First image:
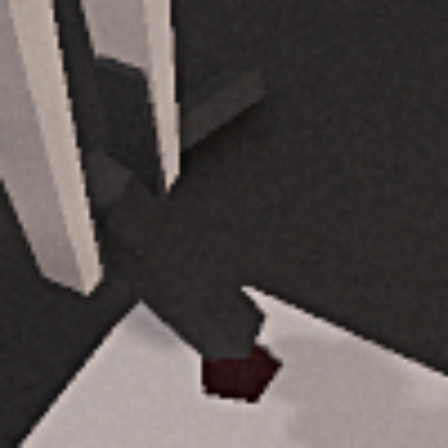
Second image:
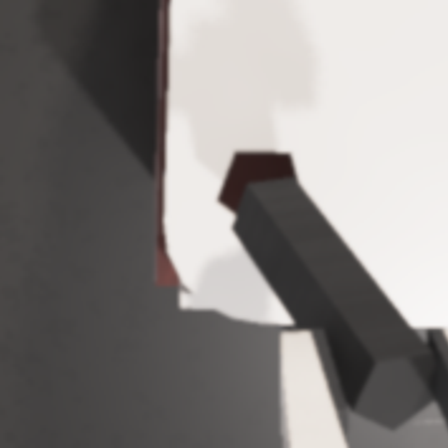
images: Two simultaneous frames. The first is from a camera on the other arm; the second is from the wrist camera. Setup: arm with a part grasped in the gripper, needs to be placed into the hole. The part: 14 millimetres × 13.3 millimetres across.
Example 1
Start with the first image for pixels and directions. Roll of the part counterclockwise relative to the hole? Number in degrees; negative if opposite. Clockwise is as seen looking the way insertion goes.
3

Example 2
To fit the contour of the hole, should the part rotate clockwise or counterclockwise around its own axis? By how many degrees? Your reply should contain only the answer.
clockwise, 3°

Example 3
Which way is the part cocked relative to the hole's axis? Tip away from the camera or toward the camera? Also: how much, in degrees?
away, 6°

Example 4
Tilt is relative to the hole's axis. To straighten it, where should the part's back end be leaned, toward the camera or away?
It should be leaned away from the camera.

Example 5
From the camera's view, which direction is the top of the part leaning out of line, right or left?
Left

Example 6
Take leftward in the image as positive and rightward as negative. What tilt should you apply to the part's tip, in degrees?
21°
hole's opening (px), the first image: [238, 368]
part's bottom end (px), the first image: [231, 328]
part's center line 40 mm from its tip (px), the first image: [125, 225]
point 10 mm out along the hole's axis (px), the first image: [234, 337]
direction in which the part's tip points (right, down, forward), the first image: [0.39, 0.47, 0.79]
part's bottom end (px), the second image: [269, 211]
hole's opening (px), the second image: [261, 189]
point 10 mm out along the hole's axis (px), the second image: [265, 205]
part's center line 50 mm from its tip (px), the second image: [394, 383]
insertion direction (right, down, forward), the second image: [0.01, -0.41, 0.91]
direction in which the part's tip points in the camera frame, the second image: [-0.28, -0.59, 0.76]
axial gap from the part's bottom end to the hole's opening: 13.3 mm
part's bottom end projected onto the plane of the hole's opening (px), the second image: [263, 189]
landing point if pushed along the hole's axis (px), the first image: [236, 369]

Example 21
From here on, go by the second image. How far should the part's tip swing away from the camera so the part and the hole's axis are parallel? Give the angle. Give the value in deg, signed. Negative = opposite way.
18
